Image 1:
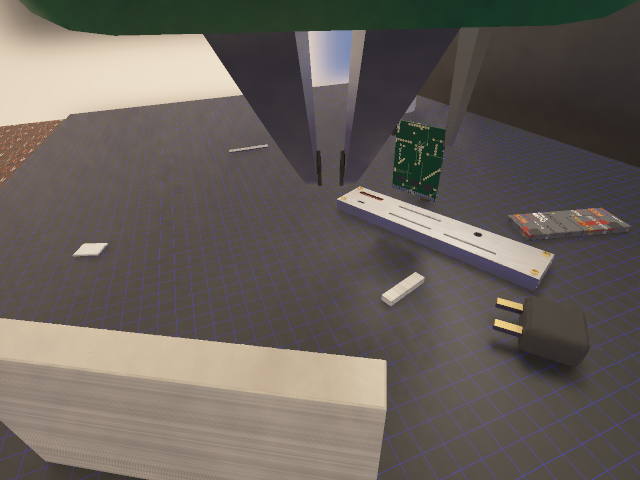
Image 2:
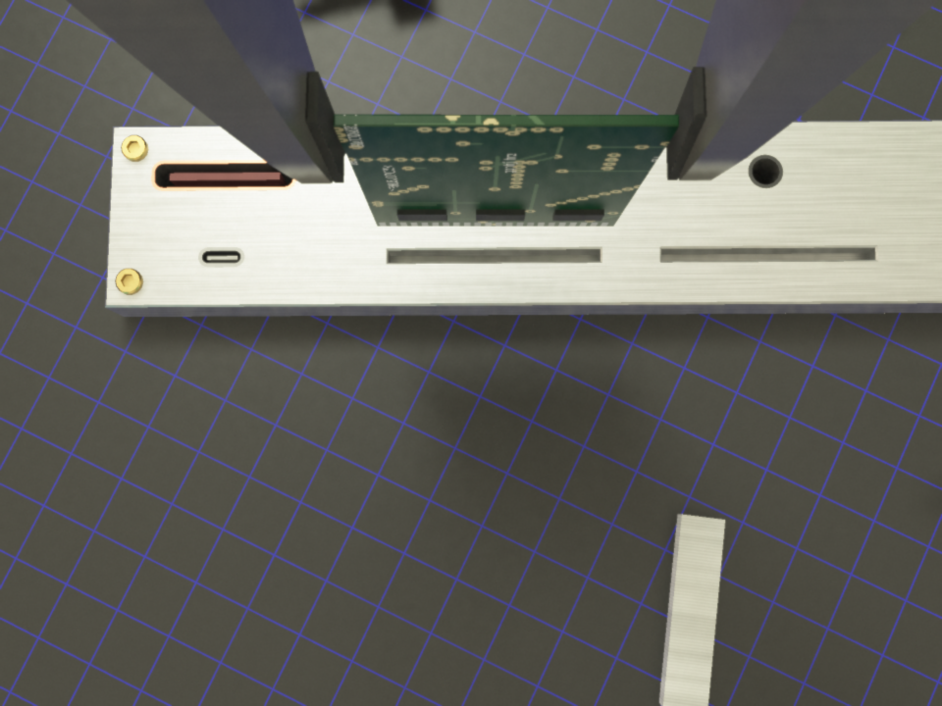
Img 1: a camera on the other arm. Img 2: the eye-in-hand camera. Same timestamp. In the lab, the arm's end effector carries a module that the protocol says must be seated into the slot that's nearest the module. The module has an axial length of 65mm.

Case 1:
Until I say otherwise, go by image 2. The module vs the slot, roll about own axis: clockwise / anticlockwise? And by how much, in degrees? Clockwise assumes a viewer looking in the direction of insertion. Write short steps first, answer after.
Across its leading end, its midline runs from x=379, y=222 to x=611, y=222
Matched to the slot, that would run from x=379, y=222 to x=611, y=222
So it's rolled about 0°
So: 0°
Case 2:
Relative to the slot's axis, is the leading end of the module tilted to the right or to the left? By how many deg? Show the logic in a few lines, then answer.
Leading end at x=495, y=222
50 mm back along its center line: x=503, y=151
If it were straight, that would be at x=497, y=134
The difference has a component of 5.8 px to the right
At about 6.89 px/mm, that's 5.8 / 6.89 = 0.8 mm
Its tail end leans asin(0.8 / 50) = 1° that way, so its leading end points to the left
So: 1° left
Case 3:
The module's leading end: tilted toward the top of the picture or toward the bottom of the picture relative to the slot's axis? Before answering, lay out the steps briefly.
Leading end at x=495, y=222
50 mm back along its center line: x=503, y=151
If it were straight, that would be at x=497, y=134
The difference has a component of 17.1 px toward the bottom of the picture
At about 6.64 px/mm, that's 17.1 / 6.64 = 2.6 mm
Its tail end leans asin(2.6 / 50) = 3° that way, so its leading end points toward the top of the picture
So: up
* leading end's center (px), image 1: x=413, y=194
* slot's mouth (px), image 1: x=409, y=220
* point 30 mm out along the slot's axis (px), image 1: x=413, y=193
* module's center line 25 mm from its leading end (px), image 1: x=416, y=169
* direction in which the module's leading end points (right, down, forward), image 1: [0.06, 0.79, 0.61]
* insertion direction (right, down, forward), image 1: [0.04, 0.82, 0.57]
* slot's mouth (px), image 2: x=494, y=255
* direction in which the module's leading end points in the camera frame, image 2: [0.00, 0.08, 1.00]
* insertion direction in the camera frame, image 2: [0.02, 0.13, 0.99]
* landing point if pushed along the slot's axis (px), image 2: x=494, y=256
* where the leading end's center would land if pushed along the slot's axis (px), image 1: x=409, y=220
